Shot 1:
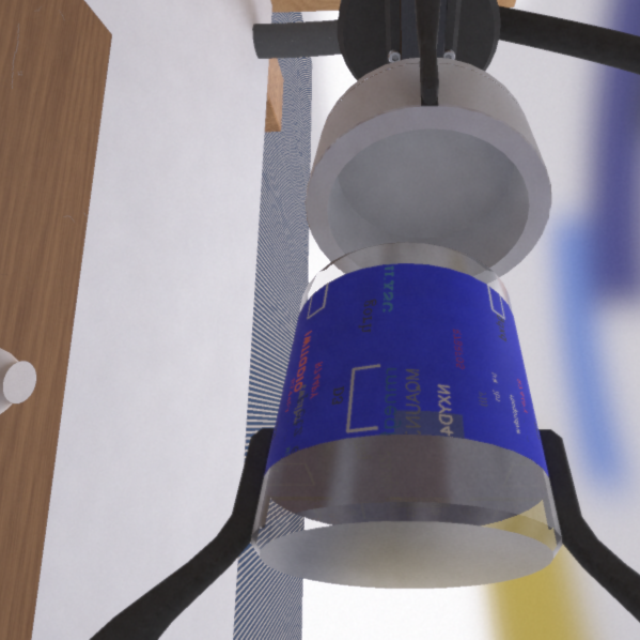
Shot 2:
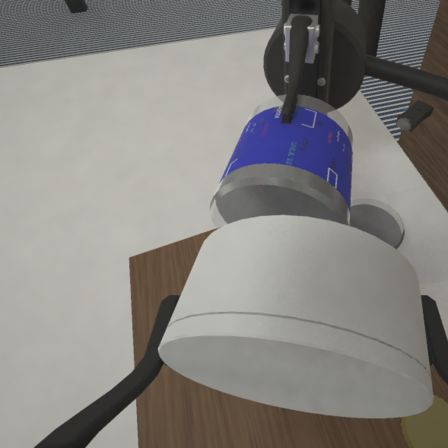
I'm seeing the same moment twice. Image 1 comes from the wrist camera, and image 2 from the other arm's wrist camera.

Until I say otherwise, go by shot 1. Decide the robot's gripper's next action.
Move the held can 7 mm right and 14 mm toward the camera. Then slide it straight in.
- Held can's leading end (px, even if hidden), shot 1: (405, 312)
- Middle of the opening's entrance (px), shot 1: (427, 219)
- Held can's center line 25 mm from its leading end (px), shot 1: (405, 392)
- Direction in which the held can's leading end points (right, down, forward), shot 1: [0.01, -0.70, 0.71]
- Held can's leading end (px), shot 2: (277, 230)
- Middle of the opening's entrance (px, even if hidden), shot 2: (304, 281)
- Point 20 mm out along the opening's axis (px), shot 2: (311, 233)
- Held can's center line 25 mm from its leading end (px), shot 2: (287, 186)
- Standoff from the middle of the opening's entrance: 24 mm
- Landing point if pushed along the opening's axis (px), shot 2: (264, 284)
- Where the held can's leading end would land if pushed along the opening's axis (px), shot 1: (405, 254)
